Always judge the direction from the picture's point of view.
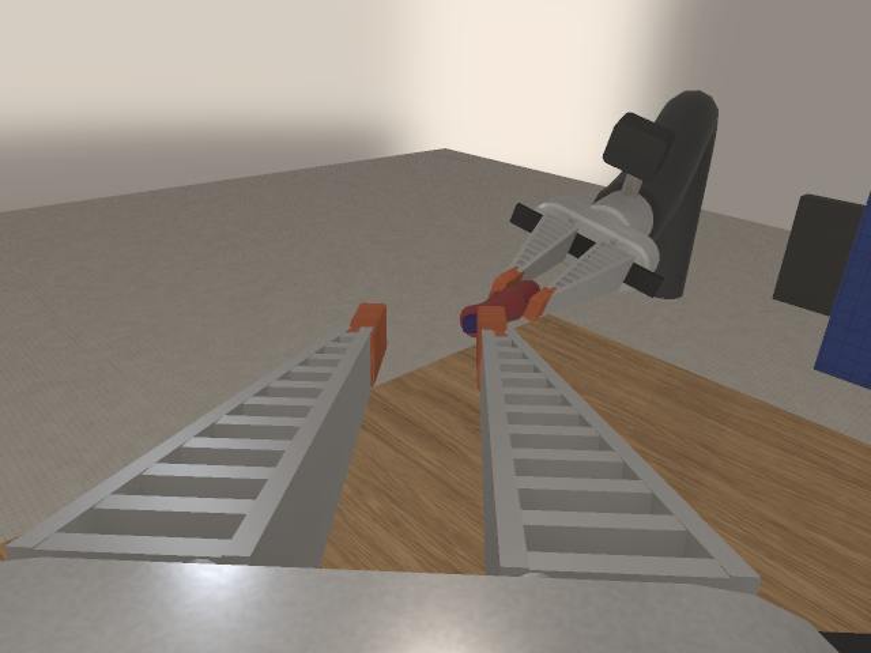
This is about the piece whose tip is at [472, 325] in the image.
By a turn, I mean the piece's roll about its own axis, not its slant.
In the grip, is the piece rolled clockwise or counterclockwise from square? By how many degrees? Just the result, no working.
30° counterclockwise
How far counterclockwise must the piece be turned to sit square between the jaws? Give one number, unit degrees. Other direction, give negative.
-30
